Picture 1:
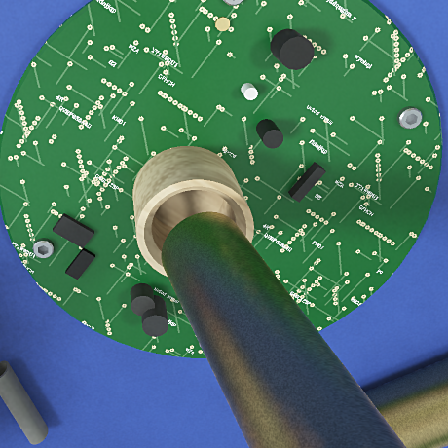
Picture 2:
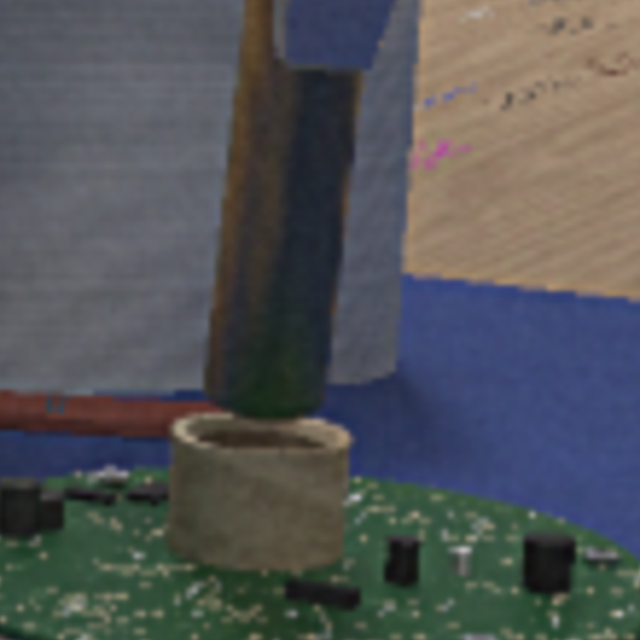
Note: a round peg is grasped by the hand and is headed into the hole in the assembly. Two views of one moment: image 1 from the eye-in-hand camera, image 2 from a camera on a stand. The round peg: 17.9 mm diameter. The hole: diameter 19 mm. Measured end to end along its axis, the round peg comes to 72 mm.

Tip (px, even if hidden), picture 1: (200, 246)
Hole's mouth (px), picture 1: (195, 232)
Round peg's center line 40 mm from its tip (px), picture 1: (299, 408)
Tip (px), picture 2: (263, 398)
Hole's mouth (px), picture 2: (261, 433)
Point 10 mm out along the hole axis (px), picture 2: (266, 365)
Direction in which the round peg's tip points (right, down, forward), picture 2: [-0.12, 0.94, 0.32]
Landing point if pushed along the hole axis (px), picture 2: (261, 433)
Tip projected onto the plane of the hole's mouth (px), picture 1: (196, 232)
